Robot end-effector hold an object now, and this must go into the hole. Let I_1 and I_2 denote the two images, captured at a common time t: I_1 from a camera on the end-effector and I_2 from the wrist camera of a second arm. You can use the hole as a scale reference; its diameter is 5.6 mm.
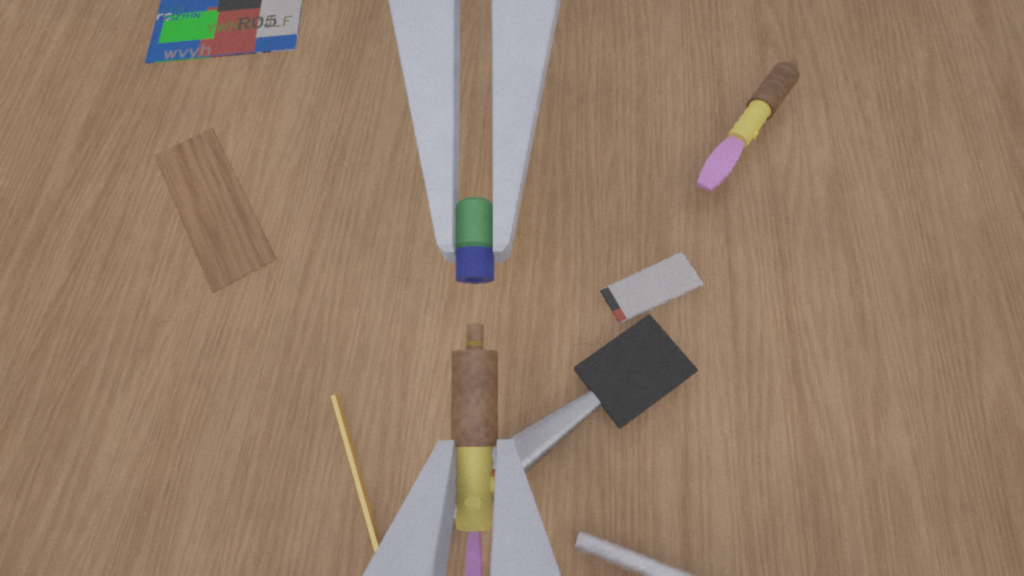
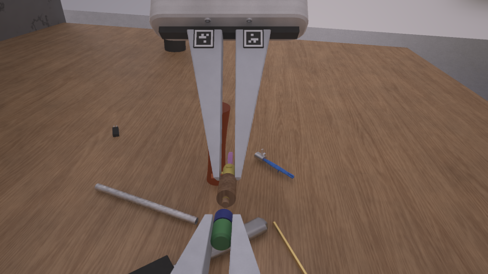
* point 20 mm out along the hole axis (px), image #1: [474, 348]
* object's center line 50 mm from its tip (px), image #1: [474, 506]
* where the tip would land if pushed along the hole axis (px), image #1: [474, 279]
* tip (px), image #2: [225, 204]
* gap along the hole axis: 13.2 mm
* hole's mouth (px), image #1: [474, 279]
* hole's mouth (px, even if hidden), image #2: [223, 216]
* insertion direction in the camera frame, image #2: [0.00, 0.32, -0.95]
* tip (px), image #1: [474, 324]
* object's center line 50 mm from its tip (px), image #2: [229, 171]
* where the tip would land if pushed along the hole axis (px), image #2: [223, 216]
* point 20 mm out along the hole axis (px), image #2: [225, 199]
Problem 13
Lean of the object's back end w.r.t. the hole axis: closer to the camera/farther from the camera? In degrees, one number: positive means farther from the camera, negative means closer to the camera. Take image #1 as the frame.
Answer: 0.1
